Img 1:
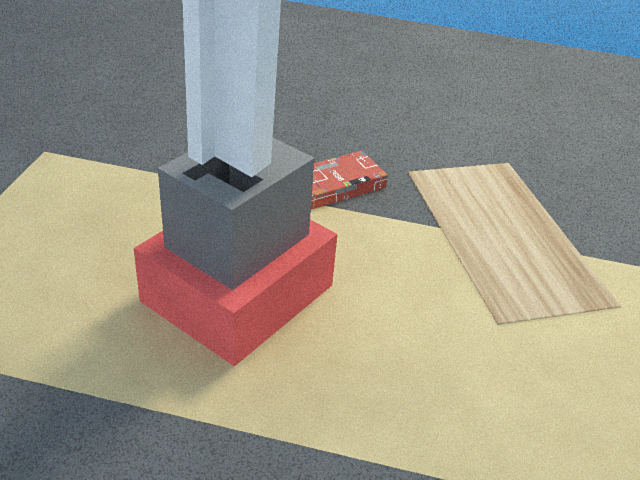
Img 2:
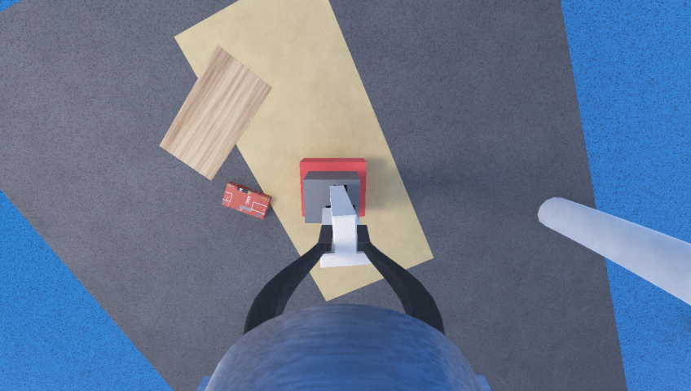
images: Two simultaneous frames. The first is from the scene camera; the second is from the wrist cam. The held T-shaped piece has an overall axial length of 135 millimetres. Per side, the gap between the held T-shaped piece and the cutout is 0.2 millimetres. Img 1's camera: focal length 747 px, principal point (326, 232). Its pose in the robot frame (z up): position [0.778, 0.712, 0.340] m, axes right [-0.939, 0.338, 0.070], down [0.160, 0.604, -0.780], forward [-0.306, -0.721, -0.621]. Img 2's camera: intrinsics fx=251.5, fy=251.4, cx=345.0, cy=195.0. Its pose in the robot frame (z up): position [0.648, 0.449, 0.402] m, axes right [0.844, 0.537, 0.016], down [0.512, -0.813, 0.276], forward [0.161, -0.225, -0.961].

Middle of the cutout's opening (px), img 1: (229, 172)
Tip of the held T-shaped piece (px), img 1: (235, 157)
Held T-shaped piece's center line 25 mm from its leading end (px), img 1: (236, 120)
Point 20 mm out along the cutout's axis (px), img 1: (228, 142)
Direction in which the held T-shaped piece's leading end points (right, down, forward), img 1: [-0.10, 0.71, 0.69]
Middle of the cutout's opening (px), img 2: (340, 199)
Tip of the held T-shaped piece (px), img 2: (337, 200)
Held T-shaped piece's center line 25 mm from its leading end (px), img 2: (338, 205)
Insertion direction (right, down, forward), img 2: [-0.02, -0.28, 0.96]
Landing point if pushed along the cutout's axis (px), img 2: (337, 198)
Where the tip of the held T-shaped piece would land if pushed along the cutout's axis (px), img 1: (235, 171)
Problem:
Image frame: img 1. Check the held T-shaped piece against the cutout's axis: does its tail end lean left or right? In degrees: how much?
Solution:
1° right
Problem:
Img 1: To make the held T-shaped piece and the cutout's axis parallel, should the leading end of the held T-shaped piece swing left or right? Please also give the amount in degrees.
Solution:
1° right
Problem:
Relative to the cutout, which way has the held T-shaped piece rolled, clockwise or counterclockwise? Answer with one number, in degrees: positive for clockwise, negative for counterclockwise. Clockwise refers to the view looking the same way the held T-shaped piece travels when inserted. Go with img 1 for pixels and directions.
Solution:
-3
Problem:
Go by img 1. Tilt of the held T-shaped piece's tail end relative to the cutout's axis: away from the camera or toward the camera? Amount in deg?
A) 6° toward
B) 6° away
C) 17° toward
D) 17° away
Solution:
A
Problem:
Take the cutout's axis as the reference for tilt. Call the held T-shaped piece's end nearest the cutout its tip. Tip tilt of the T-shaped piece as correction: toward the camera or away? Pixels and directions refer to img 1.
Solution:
As correction, the tip should be tilted 6° toward the camera.
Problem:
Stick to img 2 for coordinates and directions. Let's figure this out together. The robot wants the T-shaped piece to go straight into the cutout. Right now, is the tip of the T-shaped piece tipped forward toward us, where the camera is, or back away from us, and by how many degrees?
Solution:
Back away from us, 5 degrees.
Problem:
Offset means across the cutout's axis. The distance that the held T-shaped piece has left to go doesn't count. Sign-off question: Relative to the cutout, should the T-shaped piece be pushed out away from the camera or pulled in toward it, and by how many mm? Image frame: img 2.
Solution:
Out away from the camera, 1.5 mm
